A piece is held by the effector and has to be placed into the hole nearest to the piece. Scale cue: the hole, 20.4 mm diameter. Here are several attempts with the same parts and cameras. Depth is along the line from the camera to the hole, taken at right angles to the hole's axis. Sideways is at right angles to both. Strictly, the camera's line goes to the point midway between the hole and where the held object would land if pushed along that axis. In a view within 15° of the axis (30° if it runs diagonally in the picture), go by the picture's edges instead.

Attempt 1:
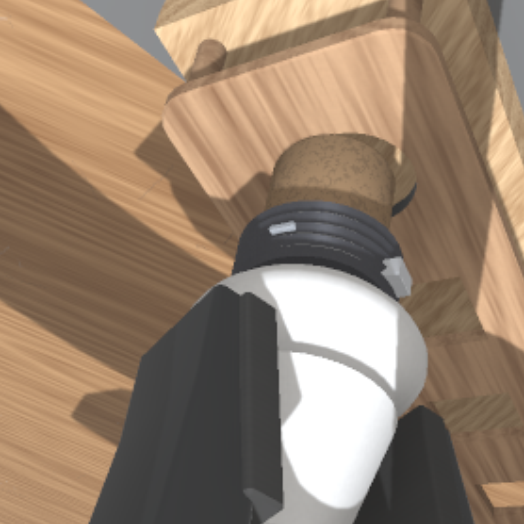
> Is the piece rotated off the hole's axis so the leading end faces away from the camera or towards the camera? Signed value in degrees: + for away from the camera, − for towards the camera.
0.0

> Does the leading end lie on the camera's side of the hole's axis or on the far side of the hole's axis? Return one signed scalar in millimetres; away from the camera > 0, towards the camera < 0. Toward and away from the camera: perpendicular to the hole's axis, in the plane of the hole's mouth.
0.0
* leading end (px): (333,179)
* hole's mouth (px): (353,181)
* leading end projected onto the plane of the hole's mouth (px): (333,178)

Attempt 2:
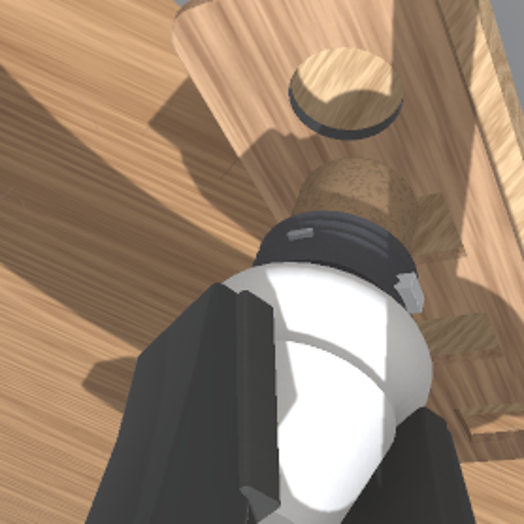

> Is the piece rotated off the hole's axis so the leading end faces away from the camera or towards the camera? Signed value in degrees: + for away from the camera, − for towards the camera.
5.7

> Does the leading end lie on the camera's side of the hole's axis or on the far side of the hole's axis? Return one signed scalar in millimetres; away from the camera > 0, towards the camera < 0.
1.4
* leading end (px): (359,204)
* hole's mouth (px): (345,96)
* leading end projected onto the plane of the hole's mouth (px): (374,106)

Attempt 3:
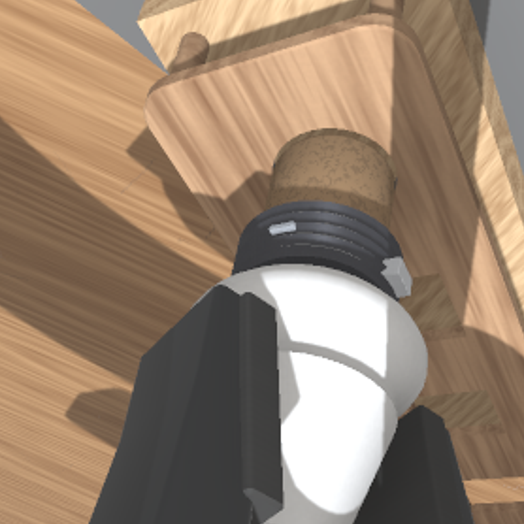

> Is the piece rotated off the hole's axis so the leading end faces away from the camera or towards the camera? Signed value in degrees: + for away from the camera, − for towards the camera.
0.0

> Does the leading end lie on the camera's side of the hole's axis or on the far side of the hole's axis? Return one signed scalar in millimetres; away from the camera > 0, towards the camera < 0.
0.0
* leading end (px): (333,179)
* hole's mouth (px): (334,176)
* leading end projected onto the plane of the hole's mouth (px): (334,176)

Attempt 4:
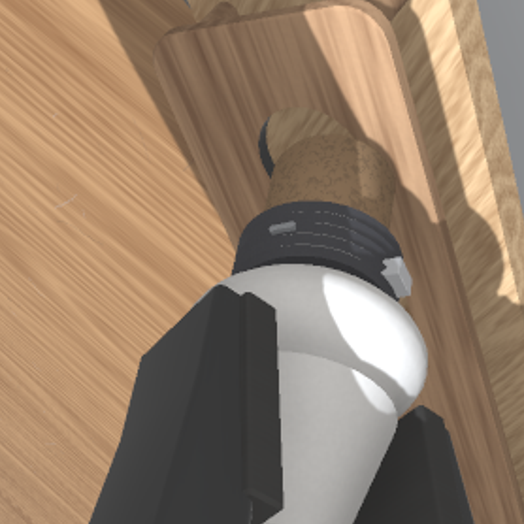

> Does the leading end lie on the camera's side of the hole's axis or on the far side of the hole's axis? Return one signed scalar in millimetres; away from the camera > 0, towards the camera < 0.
-3.8
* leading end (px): (333,179)
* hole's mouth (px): (311,161)
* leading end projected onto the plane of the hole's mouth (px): (344,165)

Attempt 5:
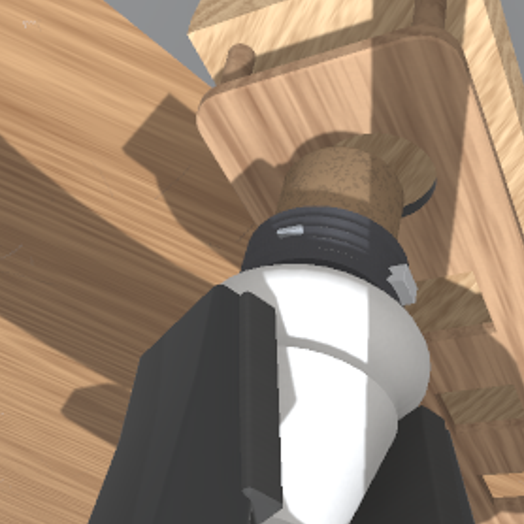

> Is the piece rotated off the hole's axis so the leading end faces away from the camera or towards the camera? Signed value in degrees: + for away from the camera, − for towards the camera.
2.4

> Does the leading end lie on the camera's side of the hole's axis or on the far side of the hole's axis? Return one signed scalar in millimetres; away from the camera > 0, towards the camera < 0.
-4.3
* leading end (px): (343,192)
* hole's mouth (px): (376,179)
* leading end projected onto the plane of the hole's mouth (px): (348,157)
